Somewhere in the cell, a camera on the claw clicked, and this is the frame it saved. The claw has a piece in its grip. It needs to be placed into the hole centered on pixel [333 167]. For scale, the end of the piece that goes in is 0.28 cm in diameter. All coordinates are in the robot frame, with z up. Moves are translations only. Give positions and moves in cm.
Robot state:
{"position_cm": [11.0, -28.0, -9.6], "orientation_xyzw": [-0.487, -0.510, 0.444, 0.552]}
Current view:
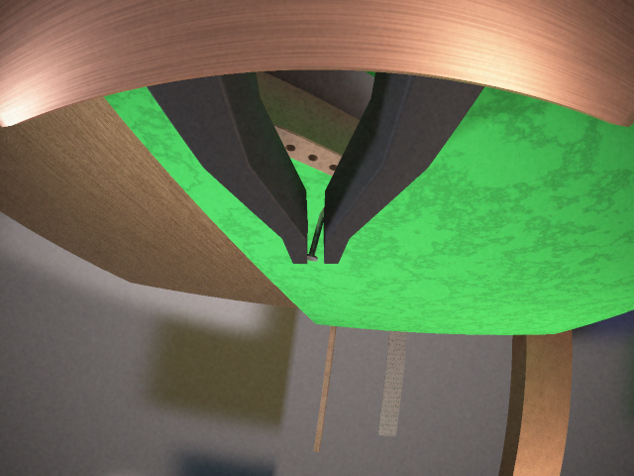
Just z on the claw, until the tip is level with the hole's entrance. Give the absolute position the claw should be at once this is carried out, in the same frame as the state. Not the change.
[11.0, -28.0, -11.6]
